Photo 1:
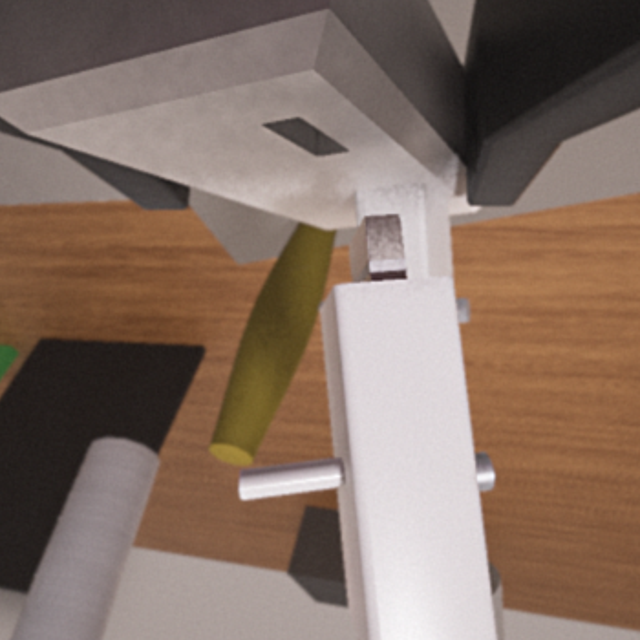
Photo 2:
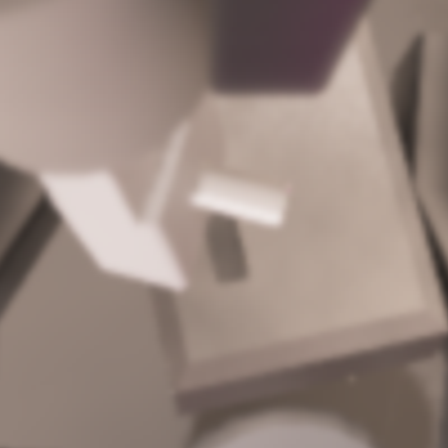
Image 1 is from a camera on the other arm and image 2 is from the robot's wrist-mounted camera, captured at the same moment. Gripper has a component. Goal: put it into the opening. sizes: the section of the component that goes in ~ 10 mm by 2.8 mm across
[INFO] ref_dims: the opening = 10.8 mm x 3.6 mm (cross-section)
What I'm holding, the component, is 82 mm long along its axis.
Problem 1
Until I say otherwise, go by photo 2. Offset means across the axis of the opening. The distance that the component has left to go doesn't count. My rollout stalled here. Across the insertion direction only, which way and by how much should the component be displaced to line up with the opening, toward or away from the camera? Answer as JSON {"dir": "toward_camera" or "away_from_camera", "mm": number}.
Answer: {"dir": "away_from_camera", "mm": 1}
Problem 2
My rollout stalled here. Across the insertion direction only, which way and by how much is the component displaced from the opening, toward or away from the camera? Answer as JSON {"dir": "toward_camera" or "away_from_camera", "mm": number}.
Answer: {"dir": "toward_camera", "mm": 1}
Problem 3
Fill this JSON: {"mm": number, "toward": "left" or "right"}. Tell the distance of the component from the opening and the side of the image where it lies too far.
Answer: {"mm": 5, "toward": "left"}
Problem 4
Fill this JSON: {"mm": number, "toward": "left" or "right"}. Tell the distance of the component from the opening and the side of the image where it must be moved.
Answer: {"mm": 5, "toward": "right"}
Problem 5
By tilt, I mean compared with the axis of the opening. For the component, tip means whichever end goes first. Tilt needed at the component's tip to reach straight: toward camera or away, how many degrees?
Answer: Toward, 4°
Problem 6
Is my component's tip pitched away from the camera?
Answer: Yes.
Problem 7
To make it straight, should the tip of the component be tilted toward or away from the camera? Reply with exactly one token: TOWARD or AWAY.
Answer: TOWARD
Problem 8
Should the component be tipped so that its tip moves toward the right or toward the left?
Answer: Its tip should move toward the left.
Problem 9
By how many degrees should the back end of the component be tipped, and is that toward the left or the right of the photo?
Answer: 4°, toward the right.
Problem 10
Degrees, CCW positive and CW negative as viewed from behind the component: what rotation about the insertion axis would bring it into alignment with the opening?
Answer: 29°
